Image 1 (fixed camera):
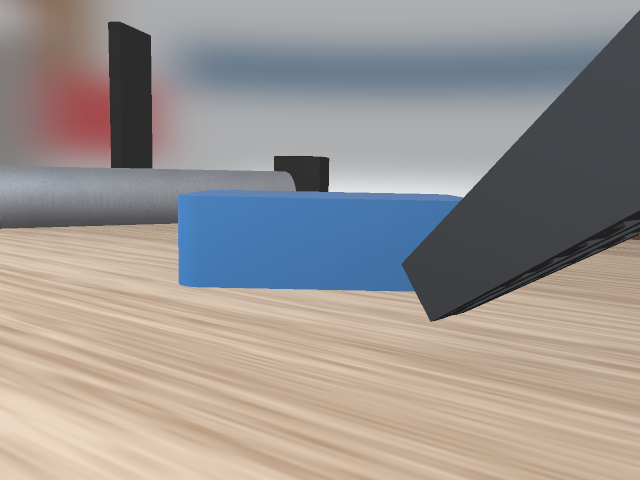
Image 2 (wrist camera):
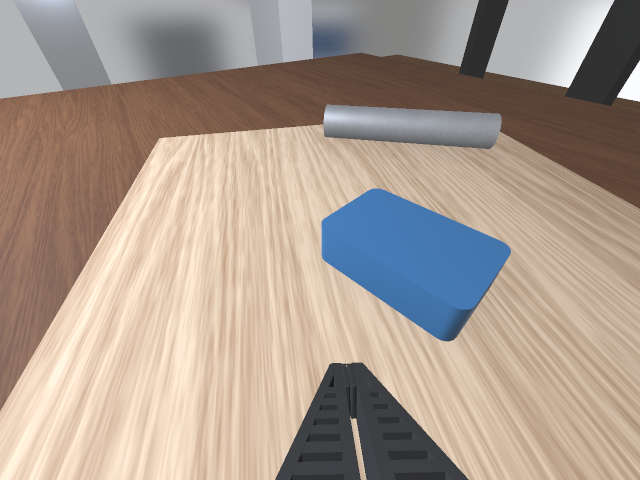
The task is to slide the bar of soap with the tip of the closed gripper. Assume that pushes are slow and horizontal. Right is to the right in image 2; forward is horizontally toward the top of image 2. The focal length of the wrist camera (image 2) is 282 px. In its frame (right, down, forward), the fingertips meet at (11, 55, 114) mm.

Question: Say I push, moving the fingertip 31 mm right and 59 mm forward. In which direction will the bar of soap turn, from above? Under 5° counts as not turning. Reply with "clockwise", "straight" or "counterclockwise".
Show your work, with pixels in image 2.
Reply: The push goes from (346, 377) to (394, 269).
In image 2, it goes mostly up.
The center of mass is at (405, 251). Projected to the push's height, it's at (404, 255).
The push's line passes through the center of mass.
Pushing up, through the center of mass, slides it with almost no turn.
Answer: straight

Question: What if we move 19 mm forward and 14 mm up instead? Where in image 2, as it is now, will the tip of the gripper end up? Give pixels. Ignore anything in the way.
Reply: (344, 316)

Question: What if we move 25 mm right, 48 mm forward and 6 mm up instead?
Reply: (389, 276)
